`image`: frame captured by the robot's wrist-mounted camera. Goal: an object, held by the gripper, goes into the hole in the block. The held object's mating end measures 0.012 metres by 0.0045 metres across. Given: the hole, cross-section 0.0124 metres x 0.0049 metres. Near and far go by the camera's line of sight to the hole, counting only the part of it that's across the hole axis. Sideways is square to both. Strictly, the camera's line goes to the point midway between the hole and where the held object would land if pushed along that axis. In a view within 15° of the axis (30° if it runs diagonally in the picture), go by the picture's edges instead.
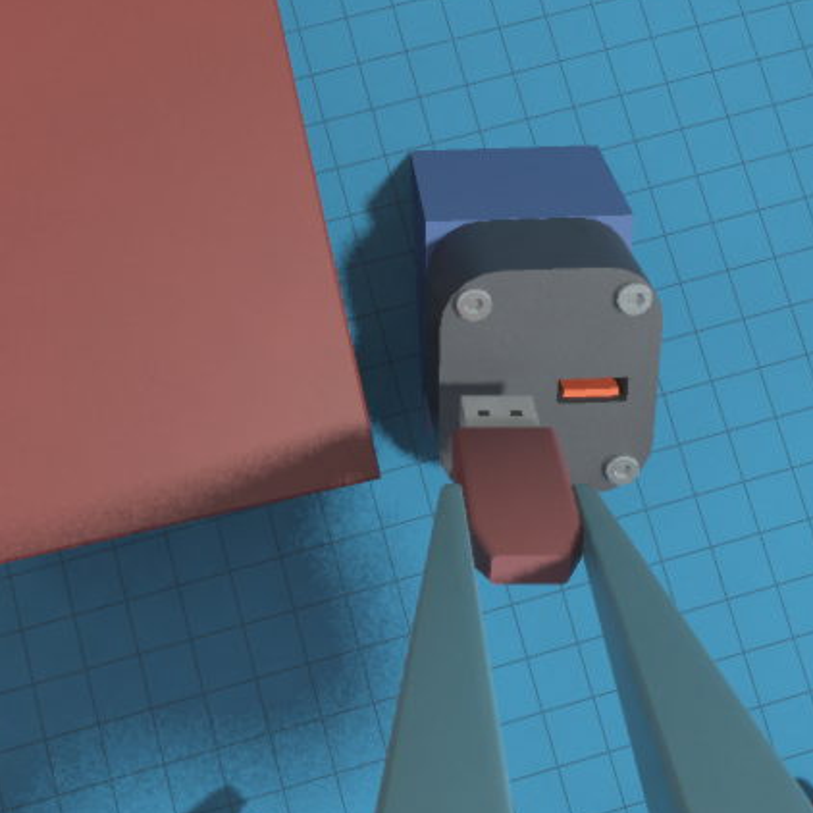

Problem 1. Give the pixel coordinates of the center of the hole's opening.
(592, 390)
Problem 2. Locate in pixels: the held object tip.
(495, 406)
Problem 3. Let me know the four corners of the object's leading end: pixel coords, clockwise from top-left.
(459, 394), (532, 394), (530, 418), (459, 418)
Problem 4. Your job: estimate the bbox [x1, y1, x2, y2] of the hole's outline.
[556, 376, 628, 404]
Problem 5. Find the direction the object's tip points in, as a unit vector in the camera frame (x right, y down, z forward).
[0.00, -0.37, 0.93]
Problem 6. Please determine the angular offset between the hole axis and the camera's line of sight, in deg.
32.5
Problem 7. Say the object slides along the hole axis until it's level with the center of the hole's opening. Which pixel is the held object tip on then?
(488, 383)
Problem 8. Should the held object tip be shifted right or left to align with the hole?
Right
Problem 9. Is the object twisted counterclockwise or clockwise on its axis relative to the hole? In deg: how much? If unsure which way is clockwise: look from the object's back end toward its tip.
0.9 degrees clockwise
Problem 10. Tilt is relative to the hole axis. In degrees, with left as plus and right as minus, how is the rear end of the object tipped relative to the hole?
+2.7°
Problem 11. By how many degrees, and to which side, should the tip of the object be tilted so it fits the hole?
2.7° to the left
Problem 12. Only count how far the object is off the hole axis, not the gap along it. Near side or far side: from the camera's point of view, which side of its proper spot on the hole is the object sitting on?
Near side
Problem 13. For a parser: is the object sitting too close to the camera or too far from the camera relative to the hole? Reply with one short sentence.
It is too close to the camera.
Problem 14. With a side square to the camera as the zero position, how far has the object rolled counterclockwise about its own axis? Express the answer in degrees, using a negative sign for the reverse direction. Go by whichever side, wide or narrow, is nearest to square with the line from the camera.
-12.9
